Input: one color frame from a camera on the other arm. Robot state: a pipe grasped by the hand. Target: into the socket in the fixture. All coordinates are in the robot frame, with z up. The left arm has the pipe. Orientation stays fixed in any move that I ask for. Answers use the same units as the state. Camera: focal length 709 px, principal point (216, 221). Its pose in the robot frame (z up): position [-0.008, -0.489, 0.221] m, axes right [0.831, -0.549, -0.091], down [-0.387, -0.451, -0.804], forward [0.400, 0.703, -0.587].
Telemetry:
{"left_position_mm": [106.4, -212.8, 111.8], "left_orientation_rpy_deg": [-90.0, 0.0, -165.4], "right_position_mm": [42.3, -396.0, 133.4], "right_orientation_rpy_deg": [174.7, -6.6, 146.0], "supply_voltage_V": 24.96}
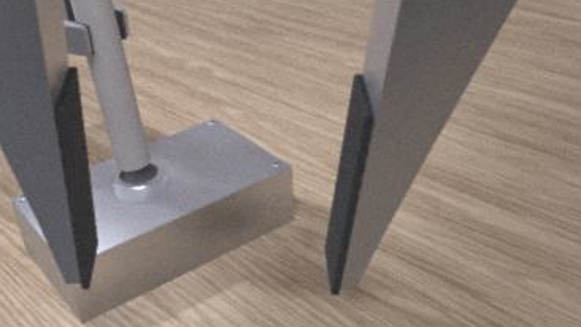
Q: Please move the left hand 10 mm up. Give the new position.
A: [106.4, -212.8, 121.8]
